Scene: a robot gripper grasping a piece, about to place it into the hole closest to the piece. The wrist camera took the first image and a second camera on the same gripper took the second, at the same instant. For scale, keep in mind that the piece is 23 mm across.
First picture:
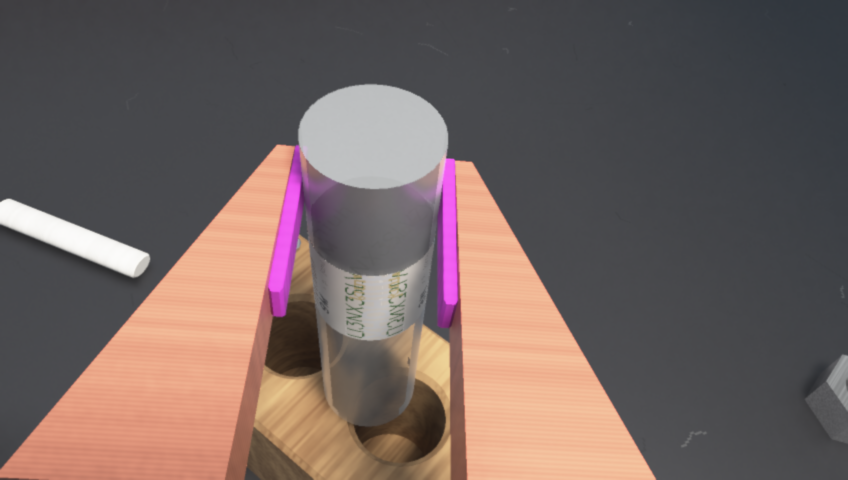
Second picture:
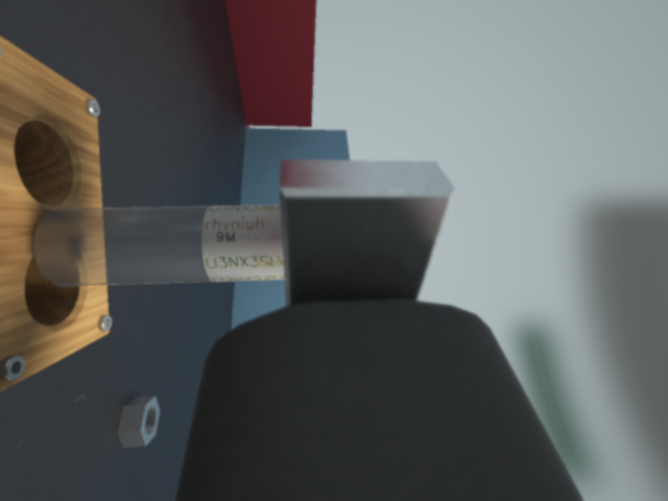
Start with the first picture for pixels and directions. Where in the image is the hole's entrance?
(400, 414)

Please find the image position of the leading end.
(369, 385)

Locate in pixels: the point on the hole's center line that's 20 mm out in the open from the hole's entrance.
(407, 376)

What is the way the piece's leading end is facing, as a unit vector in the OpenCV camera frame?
[-0.07, 0.61, 0.79]

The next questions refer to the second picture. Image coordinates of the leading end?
(62, 247)

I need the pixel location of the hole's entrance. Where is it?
(60, 285)

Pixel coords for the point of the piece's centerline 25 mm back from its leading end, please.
(149, 245)

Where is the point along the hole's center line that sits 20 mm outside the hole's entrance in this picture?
(132, 282)

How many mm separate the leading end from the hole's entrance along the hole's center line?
1 mm

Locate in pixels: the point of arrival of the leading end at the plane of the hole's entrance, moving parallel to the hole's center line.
(59, 247)

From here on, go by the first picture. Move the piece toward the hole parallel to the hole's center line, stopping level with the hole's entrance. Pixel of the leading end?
(369, 386)

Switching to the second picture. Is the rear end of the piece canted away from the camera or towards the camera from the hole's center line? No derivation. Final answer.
towards

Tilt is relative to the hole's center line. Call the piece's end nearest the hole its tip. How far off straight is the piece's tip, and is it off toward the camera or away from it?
3°, away from the camera

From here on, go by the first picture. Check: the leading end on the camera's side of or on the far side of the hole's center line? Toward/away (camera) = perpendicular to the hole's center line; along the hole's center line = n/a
far side

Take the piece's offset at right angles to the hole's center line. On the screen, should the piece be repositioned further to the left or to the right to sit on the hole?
It should be repositioned further to the right.

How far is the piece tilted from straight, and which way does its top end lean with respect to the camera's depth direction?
2 degrees, top end toward the camera

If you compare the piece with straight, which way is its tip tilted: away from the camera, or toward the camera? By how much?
Away from the camera, 2 degrees
